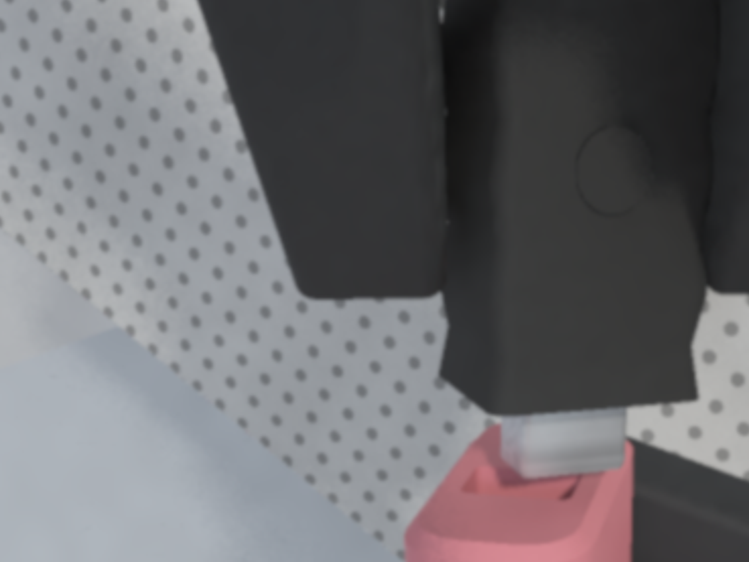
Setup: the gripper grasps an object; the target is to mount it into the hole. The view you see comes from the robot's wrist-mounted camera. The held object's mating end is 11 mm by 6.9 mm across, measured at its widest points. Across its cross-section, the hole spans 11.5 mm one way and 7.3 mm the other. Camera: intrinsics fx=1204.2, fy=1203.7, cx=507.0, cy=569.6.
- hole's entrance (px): (521, 482)
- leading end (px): (562, 463)
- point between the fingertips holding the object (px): (571, 187)
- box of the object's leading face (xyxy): [501, 450, 623, 478]
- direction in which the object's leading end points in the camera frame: [-0.02, 0.92, 0.39]
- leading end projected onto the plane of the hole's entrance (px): (562, 488)
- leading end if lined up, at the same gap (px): (521, 457)
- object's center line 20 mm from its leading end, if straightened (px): (560, 262)

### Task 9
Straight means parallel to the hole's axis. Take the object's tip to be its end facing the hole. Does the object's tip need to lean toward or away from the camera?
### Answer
It needs to lean away from the camera.

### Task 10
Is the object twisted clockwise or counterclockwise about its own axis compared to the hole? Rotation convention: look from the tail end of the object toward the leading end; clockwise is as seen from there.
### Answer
counterclockwise

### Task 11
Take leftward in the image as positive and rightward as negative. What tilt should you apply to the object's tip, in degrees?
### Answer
-2°

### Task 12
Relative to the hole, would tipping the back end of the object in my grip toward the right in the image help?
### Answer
No

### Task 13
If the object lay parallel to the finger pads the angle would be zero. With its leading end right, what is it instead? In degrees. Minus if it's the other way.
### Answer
-1

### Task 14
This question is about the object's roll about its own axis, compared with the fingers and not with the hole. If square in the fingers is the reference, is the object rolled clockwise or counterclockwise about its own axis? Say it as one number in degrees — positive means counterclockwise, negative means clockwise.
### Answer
19

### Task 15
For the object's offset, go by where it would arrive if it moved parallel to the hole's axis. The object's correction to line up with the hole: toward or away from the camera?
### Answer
Away

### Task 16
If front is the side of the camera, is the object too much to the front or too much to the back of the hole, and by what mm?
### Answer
Too much to the front, 1.8 mm.
